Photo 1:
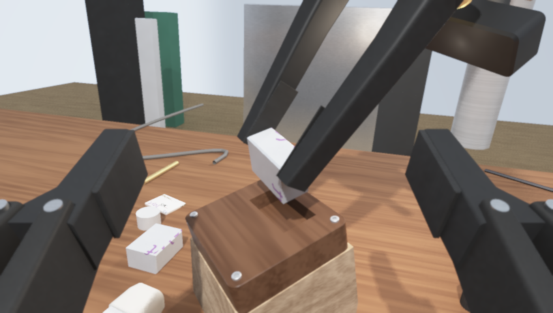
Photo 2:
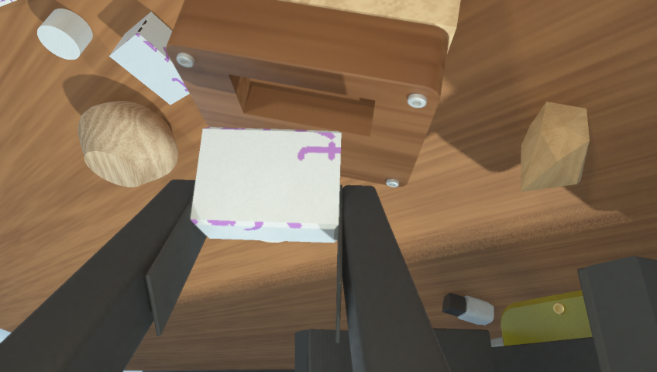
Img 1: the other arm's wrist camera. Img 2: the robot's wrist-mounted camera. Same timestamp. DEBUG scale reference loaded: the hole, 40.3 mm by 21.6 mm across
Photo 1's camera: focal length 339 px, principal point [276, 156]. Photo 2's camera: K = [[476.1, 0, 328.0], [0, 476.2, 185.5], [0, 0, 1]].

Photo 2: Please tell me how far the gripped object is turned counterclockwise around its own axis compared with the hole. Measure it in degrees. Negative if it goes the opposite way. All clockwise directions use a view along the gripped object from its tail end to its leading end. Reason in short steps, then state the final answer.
Across its leading end, its midline runs from [214, 139] to [337, 143]
Matched to the hole, that would run from [214, 139] to [337, 142]
So it's rolled about 1° clockwise
Answer: -1
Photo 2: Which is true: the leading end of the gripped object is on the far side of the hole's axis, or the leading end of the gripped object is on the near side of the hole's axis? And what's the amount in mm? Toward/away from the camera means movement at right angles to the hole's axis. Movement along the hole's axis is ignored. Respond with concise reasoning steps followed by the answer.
Photo 2: leading end at [275, 141], hole at [303, 107]
Photo 1: leading end at [279, 181], hole at [280, 207]
Let g be the gap along the axis, d the offset away from photo 2's camera, and s the offset to the right in photo 2
s ≈ -5.0 mm
In photo 2 it looks 10.7 mm out along the axis: 0.88 g + 0.47 d + 0.01 s = 10.7
In photo 1 it looks 2.1 mm across the axis (right is positive): -0.97 d + 0.22 s = 2.1
Solving: g = 14.0 mm, d = -3.3 mm
Answer: 3.3 mm to the near side
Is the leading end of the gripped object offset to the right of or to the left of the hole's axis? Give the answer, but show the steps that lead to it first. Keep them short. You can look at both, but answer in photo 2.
Leading end at [275, 141], hole at [303, 107]
Gap along the axis ≈ 13.9 mm
Pushed straight in, it lands at [287, 97]
Its miss has a component of 17.9 px left
Scale that way ≈ 3.55 px/mm
Offset = 17.9 / 3.55 = 5.0 mm
Answer: Left
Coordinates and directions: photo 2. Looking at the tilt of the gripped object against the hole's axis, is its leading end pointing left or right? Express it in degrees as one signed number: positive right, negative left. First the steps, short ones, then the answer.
Leading end at [275, 141]
20 mm back along its center line: [269, 212]
If it were straight, that would be at [256, 210]
The difference has a component of 13.7 px right
At about 3.93 px/mm, that's 13.7 / 3.93 = 3.5 mm
Its tail end leans asin(3.5 / 20) = 10° that way, so its leading end points left
Answer: -10
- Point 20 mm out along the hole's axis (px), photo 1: [274, 178]
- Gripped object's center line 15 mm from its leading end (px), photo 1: [277, 161]
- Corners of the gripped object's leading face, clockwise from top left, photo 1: [254, 171], [274, 162], [306, 192], [284, 203]
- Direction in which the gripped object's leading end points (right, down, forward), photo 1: [0.08, 0.79, 0.60]
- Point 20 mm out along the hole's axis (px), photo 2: [286, 170]
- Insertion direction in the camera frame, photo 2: [0.21, -0.92, 0.33]
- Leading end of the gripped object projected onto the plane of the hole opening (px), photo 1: [282, 200]
